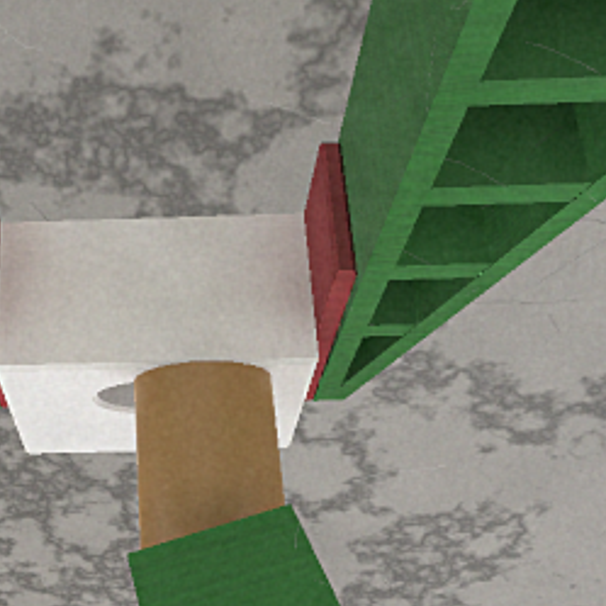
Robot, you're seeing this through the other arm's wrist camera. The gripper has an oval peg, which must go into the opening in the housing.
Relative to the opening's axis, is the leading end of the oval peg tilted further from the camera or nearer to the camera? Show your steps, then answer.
Leading end at [202, 379]
10 mm back along its center line: [208, 454]
If it were straight, that would be at [206, 455]
The difference has a component of 0.8 px nearer to the camera
At about 2.77 px/mm, that's 0.8 / 2.77 = 0.3 mm
Its rear end leans asin(0.3 / 10) = 2° that way, so its leading end points further from the camera
So: further
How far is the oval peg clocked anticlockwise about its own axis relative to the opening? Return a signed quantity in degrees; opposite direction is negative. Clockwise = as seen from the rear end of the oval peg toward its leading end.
-3
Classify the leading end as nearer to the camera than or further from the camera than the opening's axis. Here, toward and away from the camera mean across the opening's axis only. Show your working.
Leading end at [202, 379], opening at [163, 397]
Gap along the axis ≈ 0.4 mm
Pushed straight in, it lands at [202, 376]
Its miss has a component of 19.7 px nearer to the camera
Scale that way ≈ 3.08 px/mm
Offset = 19.7 / 3.08 = 6.4 mm
So: nearer
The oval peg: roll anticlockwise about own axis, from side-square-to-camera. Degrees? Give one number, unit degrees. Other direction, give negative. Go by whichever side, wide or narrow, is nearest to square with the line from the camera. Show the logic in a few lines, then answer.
Across its leading end, its midline runs from [134, 381] to [270, 377]
Square to the camera, that would run from [135, 384] to [270, 374]
So it's rolled about 6° clockwise
So: -6
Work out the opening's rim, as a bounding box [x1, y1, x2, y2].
[97, 381, 229, 412]
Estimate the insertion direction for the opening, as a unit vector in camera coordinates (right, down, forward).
[-0.01, -0.91, 0.42]
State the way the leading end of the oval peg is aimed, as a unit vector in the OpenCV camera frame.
[-0.03, -0.89, 0.45]
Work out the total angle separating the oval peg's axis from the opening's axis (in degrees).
2
